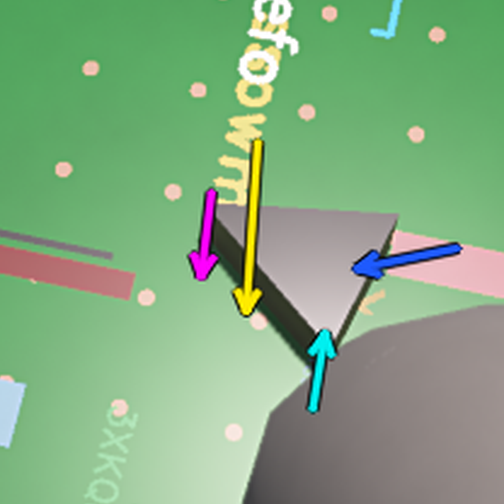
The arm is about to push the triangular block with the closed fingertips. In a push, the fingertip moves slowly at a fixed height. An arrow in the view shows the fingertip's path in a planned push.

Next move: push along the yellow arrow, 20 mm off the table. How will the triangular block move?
It slides, and turns counterclockwise by about 65° (seen from above).
